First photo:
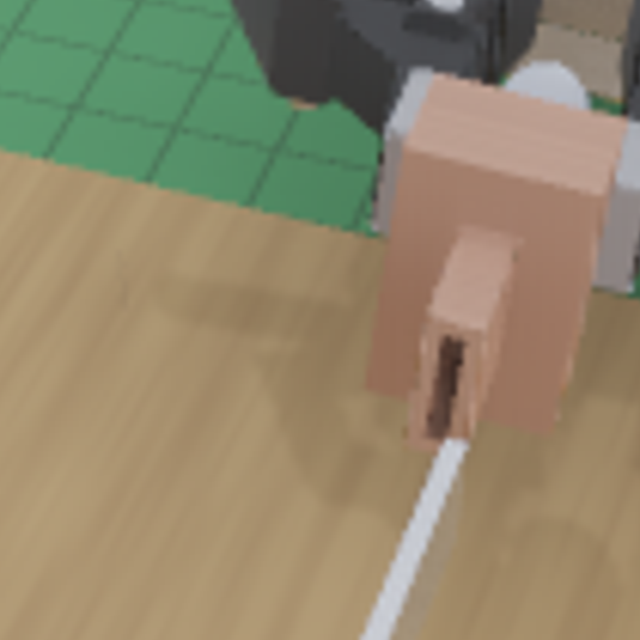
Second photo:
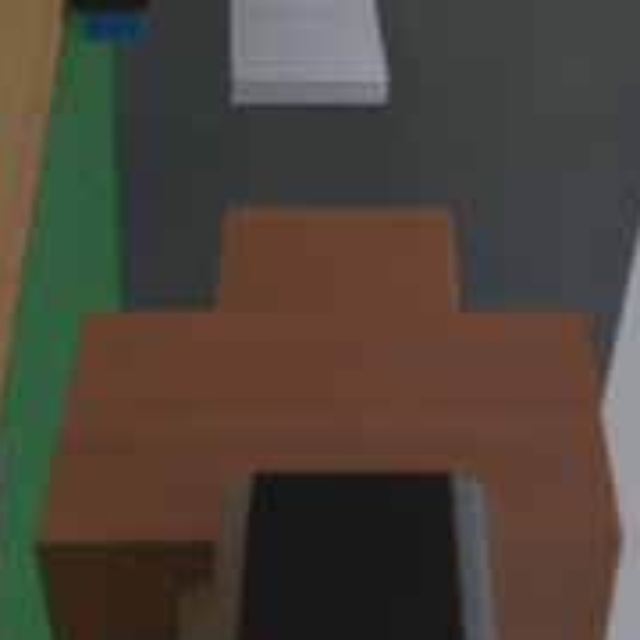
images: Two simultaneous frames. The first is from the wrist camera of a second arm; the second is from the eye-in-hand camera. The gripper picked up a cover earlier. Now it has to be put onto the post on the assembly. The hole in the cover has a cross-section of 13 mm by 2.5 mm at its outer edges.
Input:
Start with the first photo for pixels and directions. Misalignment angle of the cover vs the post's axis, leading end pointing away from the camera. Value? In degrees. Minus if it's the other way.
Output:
-5
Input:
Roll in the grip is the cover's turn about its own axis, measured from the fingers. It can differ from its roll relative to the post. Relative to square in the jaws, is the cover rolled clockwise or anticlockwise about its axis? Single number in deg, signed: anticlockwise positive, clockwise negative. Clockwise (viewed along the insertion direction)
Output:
0
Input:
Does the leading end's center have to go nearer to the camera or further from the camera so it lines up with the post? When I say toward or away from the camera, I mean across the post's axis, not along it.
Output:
Further
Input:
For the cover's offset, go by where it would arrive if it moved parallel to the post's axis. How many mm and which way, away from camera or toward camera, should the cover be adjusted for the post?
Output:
1 mm away from the camera.
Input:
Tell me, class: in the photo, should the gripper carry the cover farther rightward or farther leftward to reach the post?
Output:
It should carry it farther rightward.
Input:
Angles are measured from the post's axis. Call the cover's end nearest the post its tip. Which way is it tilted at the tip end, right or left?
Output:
right
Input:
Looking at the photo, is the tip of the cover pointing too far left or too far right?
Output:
It's pointing too far right.
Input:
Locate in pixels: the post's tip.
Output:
x=451, y=489
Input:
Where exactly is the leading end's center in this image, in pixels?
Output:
x=444, y=389
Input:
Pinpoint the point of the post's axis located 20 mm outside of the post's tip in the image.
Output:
x=499, y=370
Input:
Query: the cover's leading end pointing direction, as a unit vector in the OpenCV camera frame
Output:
[-0.21, 0.66, -0.72]
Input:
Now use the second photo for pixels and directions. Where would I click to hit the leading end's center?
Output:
x=337, y=237
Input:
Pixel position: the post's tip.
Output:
x=310, y=92
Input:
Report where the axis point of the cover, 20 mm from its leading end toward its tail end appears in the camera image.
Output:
x=334, y=450
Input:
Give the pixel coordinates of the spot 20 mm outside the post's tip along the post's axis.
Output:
x=325, y=256
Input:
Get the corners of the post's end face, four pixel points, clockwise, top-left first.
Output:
x=232, y=81, x=387, y=81, x=386, y=103, x=231, y=103
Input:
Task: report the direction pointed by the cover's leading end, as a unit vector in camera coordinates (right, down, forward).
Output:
[-0.02, -0.56, 0.83]
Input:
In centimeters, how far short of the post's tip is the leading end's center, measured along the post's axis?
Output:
1.3 cm
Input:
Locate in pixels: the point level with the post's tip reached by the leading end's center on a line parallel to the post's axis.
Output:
x=326, y=134
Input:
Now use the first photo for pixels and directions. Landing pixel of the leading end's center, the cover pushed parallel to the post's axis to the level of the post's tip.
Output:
x=411, y=468
